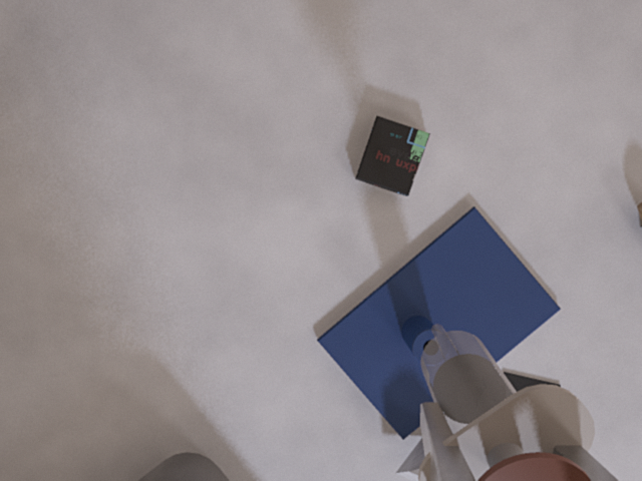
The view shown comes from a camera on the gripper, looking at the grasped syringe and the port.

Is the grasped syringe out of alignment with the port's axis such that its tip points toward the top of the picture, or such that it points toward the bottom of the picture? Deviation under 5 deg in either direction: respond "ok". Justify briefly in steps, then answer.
Tip at (437, 328)
50 mm back along its center line: (481, 411)
If it were straight, that would be at (483, 373)
The difference has a component of 40.1 px toward the bottom of the picture
At about 3.74 px/mm, that's 40.1 / 3.74 = 10.7 mm
Its back end leans asin(10.7 / 50) = 12° that way, so its tip points toward the top of the picture
Final answer: Up
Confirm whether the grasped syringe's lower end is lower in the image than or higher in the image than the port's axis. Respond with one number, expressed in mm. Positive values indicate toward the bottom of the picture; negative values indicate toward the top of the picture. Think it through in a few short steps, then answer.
Tip at (437, 328), port at (431, 347)
Gap along the axis ≈ 7.1 mm
Pushed straight in, it lands at (432, 324)
Its miss has a component of 23.0 px toward the top of the picture
Scale that way ≈ 2.58 px/mm
Offset = 23.0 / 2.58 = 8.9 mm
Final answer: -8.9
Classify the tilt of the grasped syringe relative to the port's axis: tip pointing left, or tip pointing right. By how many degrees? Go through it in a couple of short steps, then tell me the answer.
Tip at (437, 328)
50 mm back along its center line: (481, 411)
If it were straight, that would be at (483, 373)
The difference has a component of 0.2 px left
At about 3.81 px/mm, that's 0.2 / 3.81 = 0.1 mm
Its back end leans asin(0.1 / 50) = 0° that way
Final answer: 0 deg
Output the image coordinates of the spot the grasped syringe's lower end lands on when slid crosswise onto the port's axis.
(435, 352)
